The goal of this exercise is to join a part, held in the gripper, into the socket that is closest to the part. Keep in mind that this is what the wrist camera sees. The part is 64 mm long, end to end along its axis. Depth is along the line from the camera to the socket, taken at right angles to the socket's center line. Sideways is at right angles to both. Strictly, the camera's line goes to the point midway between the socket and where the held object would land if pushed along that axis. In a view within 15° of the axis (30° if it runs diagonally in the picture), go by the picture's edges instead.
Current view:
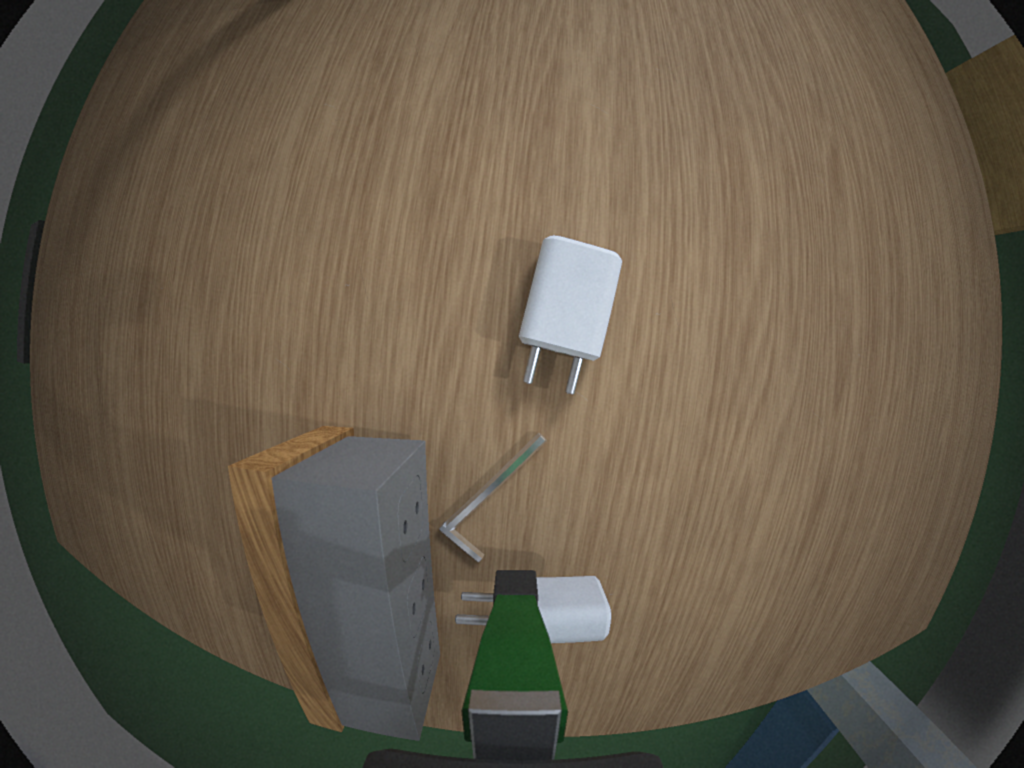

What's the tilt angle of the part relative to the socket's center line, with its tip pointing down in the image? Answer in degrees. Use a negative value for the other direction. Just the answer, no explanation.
0
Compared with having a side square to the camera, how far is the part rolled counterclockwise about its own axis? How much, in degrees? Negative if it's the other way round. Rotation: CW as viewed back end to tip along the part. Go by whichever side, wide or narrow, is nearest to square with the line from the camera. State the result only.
+35
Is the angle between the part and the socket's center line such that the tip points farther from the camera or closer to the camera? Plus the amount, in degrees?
Farther, 1°
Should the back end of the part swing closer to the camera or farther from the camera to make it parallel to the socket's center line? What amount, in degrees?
Farther, 1°
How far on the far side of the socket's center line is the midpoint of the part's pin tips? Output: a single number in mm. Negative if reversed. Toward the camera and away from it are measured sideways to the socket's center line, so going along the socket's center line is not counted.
+4
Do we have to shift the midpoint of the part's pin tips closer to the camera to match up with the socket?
Yes
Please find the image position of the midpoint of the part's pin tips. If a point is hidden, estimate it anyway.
(458, 606)
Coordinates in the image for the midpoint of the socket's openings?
(418, 596)
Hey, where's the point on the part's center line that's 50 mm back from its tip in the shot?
(571, 608)
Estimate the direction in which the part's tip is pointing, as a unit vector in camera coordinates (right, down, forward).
[-1.00, -0.01, 0.01]
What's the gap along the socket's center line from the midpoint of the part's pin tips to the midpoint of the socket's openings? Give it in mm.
18 mm
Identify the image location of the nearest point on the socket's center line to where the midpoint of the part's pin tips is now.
(458, 599)
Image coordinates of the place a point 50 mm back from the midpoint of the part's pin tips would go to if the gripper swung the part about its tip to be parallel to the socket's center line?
(571, 608)
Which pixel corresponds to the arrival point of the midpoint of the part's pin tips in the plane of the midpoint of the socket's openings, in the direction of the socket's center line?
(420, 603)
